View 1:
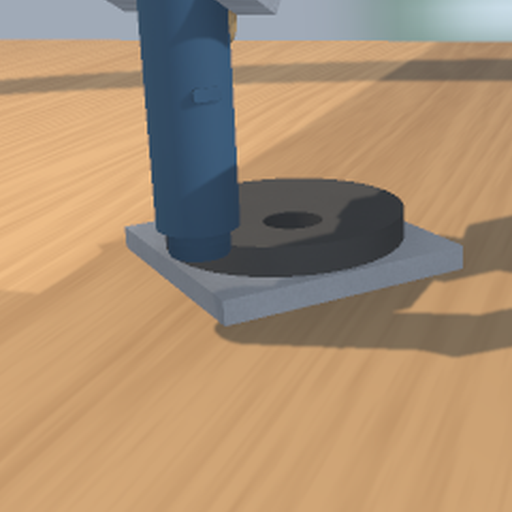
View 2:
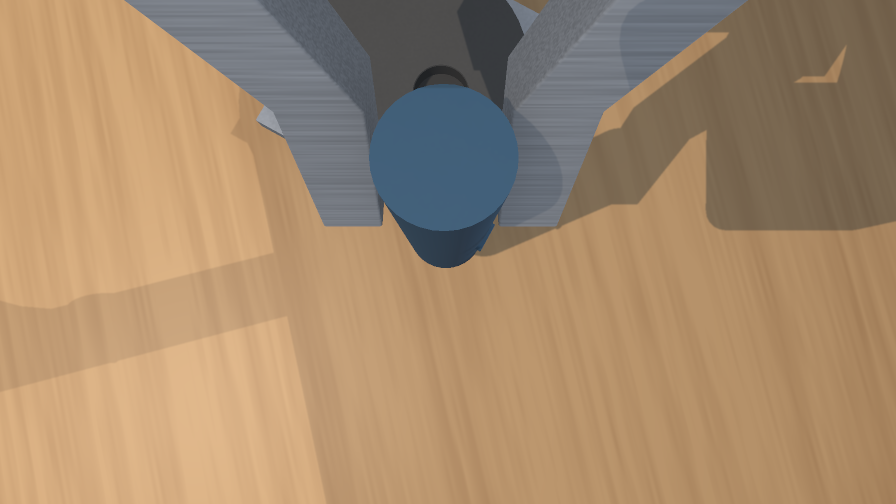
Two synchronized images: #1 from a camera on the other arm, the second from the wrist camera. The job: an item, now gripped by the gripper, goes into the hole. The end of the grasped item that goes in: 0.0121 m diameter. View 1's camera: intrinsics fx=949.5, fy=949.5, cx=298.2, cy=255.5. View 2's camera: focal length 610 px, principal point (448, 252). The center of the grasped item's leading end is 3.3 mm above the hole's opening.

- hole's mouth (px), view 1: (292, 219)
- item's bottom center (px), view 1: (200, 252)
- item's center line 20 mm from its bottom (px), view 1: (193, 149)
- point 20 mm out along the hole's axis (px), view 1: (289, 130)
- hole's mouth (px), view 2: (441, 92)
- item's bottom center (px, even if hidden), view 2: (446, 234)
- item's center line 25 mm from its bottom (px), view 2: (445, 219)
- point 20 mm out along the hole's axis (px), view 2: (439, 58)
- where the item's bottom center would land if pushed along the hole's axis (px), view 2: (446, 236)
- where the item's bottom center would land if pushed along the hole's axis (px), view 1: (201, 268)

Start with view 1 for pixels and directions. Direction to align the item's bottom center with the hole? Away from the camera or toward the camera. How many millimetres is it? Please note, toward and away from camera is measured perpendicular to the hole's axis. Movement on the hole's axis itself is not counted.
away, 28.7 mm

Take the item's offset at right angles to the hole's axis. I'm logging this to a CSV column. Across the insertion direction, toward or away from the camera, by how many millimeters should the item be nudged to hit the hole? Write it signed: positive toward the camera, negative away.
-28.7

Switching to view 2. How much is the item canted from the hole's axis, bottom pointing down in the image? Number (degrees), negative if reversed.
0

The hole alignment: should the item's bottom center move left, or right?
left

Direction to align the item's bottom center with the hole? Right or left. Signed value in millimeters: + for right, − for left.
-1.2

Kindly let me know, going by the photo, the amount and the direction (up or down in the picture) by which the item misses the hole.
Down, 34.6 mm

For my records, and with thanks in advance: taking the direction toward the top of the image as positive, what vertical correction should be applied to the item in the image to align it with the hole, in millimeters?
+34.6 mm
